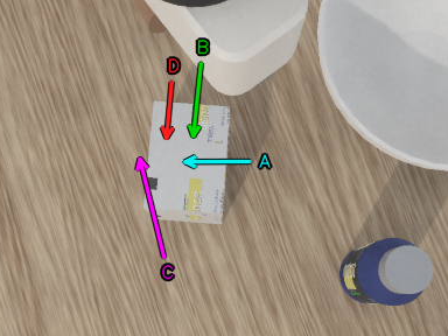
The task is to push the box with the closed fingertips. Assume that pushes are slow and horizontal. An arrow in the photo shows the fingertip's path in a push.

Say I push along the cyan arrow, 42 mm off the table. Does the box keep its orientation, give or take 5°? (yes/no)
yes
